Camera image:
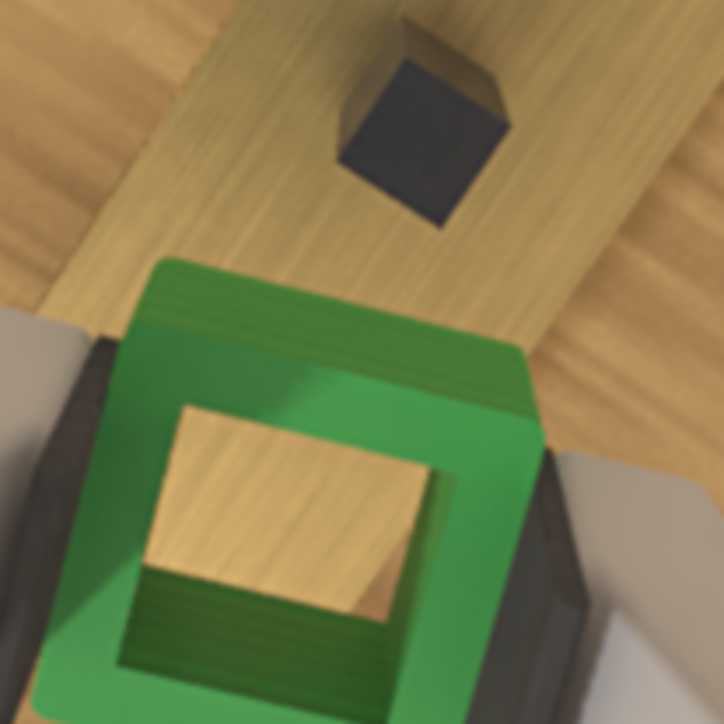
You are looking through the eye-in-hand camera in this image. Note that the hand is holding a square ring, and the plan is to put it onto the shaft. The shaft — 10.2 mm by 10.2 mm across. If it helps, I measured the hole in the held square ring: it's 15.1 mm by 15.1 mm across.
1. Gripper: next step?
Twist the square ring 19° clockwise, as seen from its tail end. Move the square ring 0.86 cm right and 1.21 cm up in the image. Then slide it straight on.
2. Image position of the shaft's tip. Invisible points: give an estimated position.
[423, 144]
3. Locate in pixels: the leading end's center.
[296, 477]
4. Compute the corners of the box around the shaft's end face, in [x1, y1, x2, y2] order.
[334, 56, 513, 231]
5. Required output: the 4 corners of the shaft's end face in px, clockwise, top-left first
[405, 56], [513, 126], [441, 231], [334, 162]
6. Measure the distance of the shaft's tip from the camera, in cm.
17.0 cm
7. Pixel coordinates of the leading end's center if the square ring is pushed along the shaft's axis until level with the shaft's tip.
[317, 292]
